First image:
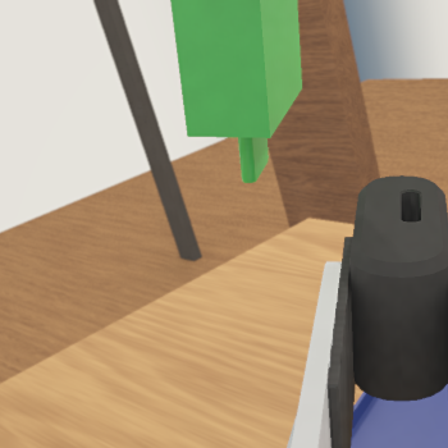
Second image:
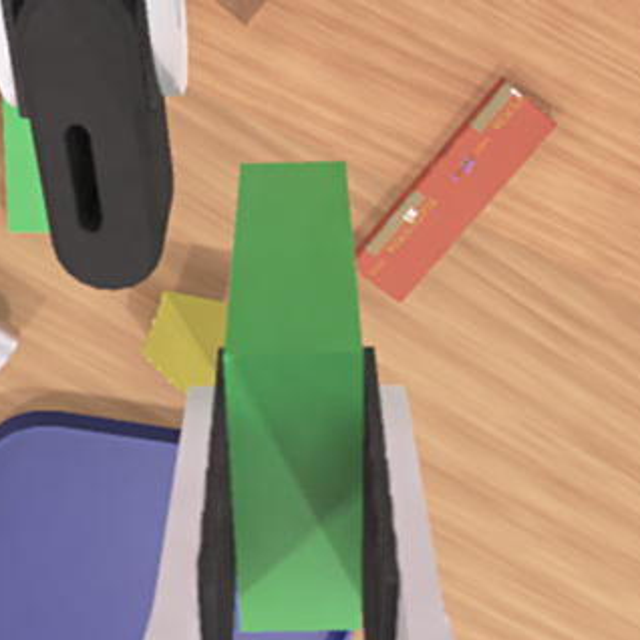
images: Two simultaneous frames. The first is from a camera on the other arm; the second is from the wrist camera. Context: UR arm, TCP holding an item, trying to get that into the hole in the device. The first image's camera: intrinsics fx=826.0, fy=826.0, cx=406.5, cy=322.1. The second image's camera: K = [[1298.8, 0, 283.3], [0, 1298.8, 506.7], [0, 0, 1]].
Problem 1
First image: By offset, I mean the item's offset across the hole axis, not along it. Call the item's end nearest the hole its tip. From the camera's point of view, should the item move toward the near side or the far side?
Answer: Toward the near side.
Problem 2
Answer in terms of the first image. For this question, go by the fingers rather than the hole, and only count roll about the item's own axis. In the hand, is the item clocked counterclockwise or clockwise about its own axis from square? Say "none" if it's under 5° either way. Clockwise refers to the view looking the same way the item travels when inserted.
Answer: none
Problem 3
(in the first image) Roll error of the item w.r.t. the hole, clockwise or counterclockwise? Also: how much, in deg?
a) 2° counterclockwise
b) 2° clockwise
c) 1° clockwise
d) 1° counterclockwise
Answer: b
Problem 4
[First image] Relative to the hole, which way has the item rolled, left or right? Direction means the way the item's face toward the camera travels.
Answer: Left
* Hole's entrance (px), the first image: [410, 205]
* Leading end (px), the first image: [255, 170]
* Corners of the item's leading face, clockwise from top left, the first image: [256, 159], [269, 159], [255, 182], [241, 182]
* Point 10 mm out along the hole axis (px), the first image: [411, 145]
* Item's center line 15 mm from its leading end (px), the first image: [248, 83]
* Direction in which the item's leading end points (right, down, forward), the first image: [0.00, 0.88, 0.48]
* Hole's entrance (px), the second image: [84, 180]
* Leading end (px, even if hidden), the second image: [295, 252]
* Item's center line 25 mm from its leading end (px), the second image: [296, 344]
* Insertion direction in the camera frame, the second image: [0.00, -0.59, 0.81]
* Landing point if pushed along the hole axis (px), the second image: [295, 245]
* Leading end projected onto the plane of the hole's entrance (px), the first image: [257, 183]
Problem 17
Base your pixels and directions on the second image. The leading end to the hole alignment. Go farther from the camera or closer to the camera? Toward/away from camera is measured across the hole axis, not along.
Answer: Closer
